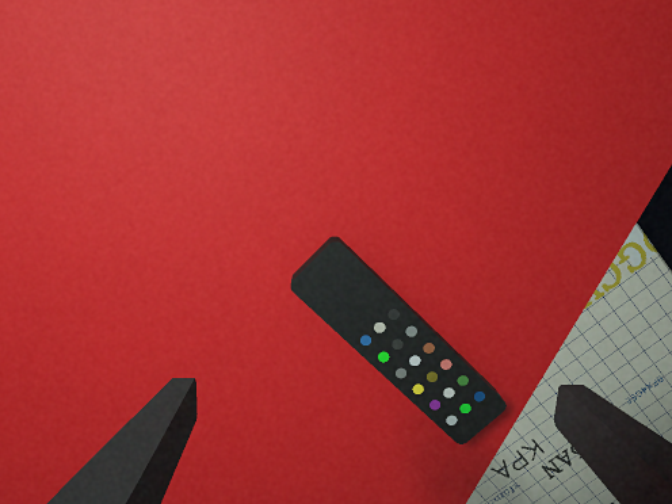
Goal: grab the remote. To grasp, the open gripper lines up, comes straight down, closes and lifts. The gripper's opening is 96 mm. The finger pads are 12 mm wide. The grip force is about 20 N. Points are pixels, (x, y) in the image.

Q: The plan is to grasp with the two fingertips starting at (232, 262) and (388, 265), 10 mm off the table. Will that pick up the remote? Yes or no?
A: No
